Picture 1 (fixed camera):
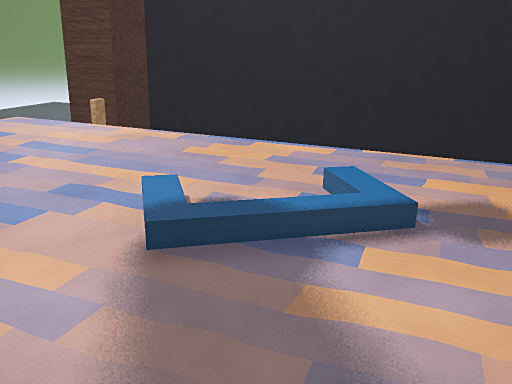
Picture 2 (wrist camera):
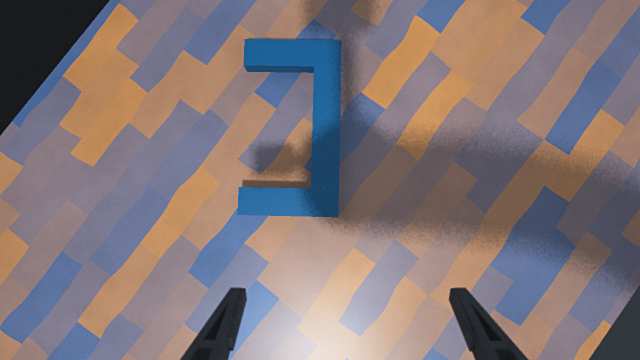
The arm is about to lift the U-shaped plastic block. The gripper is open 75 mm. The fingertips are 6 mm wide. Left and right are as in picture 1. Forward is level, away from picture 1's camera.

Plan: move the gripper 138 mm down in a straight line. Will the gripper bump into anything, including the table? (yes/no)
no
